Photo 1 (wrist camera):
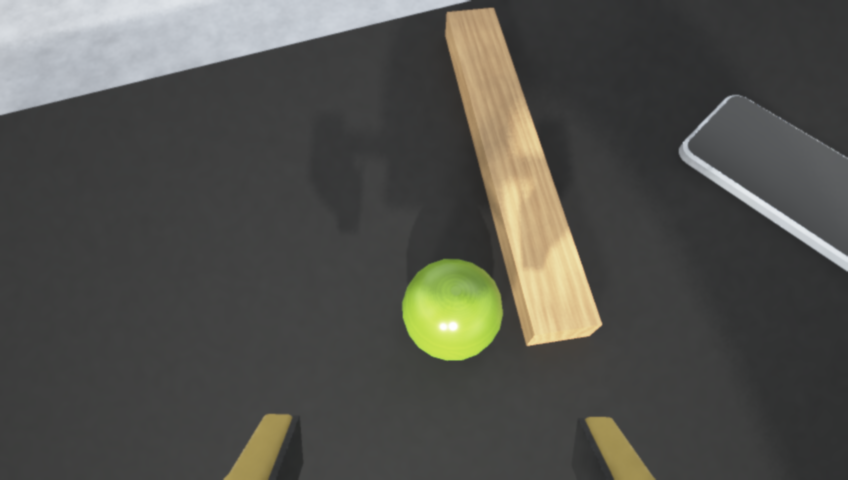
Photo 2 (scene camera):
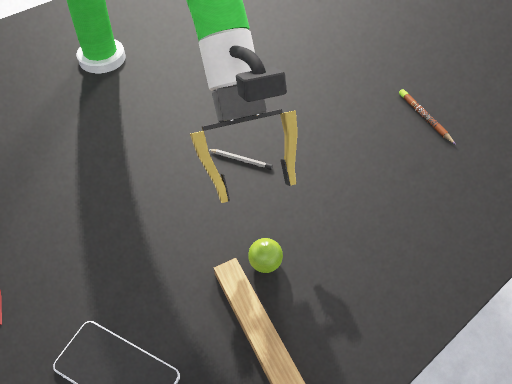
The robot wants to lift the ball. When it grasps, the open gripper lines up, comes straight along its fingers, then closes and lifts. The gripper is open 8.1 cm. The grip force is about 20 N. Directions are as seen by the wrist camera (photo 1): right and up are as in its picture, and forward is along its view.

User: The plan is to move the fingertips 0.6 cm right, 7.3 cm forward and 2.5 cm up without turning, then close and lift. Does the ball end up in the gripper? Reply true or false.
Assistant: true

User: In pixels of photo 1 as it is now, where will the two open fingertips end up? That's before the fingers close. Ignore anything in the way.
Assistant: [356, 316] and [535, 318]

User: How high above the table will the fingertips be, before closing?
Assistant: 2.9 cm
